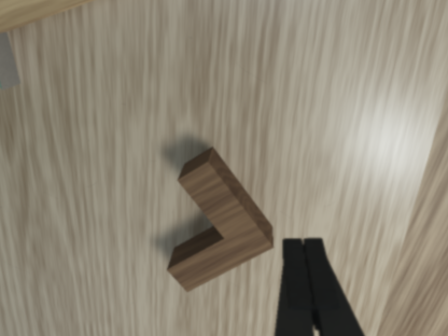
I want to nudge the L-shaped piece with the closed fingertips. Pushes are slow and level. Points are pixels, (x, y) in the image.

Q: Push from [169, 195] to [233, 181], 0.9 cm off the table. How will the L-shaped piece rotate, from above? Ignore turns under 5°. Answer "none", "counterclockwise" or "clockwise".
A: clockwise
